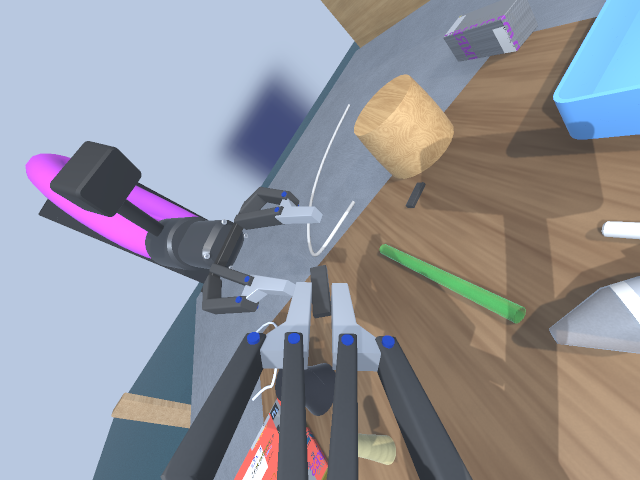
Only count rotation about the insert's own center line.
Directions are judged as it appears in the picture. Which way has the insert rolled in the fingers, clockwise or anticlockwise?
Anticlockwise
